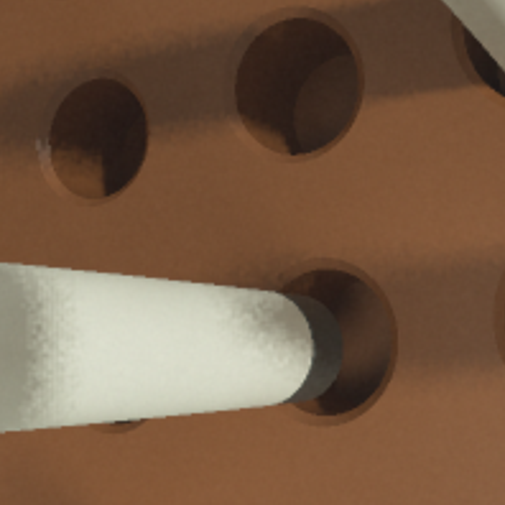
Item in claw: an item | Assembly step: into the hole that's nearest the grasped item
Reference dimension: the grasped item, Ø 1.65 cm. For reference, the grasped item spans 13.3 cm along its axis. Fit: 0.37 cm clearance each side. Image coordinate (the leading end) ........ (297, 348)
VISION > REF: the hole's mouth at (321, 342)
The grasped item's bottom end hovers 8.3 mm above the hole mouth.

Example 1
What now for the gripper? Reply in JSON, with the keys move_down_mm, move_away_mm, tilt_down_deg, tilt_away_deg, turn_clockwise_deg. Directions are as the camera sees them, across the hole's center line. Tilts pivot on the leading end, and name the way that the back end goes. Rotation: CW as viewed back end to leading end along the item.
{"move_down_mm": -1.0, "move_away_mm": -0.6, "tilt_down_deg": 0, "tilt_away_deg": 0, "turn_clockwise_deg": 0}
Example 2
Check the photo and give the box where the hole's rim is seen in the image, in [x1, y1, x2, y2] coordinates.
[257, 268, 388, 416]
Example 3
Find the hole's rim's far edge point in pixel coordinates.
(257, 341)
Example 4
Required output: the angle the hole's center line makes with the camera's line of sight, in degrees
23
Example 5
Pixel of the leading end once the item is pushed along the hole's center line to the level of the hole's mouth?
(317, 348)
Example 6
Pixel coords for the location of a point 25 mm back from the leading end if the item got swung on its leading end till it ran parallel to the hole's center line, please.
(223, 348)
